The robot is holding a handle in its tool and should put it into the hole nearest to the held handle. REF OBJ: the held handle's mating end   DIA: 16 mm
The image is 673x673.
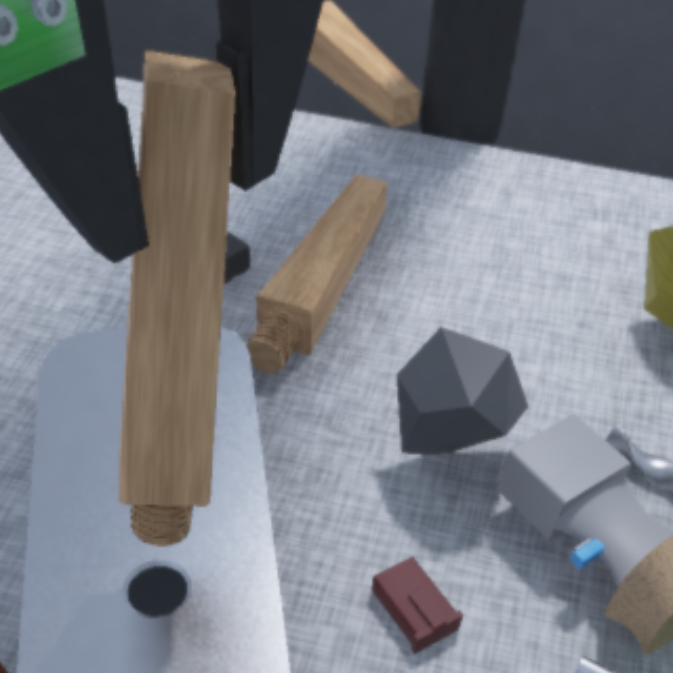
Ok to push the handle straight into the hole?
Not yet. Tilt the handle's tail end 11° left and 6° towards the camera, pivoting on its bottom. Move the handle 4.9 mm left and 6.1 mm towards the camera. Then push it straight in.
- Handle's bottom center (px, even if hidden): (160, 526)
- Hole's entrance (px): (157, 588)
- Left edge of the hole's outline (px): (127, 595)
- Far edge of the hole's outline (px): (151, 564)
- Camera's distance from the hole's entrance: 24.3 cm
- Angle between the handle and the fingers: 13°
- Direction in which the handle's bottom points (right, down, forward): [-0.20, 0.69, 0.70]
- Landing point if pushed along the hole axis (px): (170, 566)
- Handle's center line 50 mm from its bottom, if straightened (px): (130, 390)
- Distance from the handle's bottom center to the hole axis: 7.8 mm
